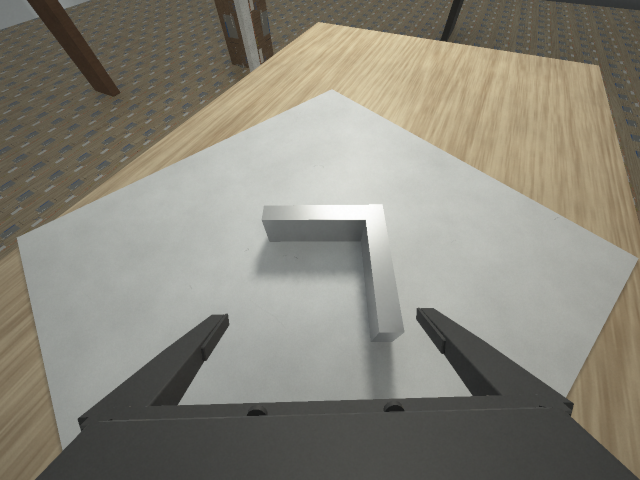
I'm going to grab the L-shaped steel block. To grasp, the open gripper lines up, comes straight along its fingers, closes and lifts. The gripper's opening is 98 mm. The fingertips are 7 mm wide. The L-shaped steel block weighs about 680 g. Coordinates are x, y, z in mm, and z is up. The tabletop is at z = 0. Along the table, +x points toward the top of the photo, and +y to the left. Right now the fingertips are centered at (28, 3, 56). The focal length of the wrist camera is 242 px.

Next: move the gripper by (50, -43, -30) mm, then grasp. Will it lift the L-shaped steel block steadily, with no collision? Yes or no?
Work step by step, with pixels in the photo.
Open fingertips: (313, 259) and (446, 255)
Their height above the table: 26 mm
Way in: clear.
The fingers overlap it by 13 mm from their tips.
Width at the pads: 14 mm
Once gripped, the pads press on it head-on.
Weight: about 680 g
Center of mass: (346, 247)
The pads can hold that.
Answer: Yes
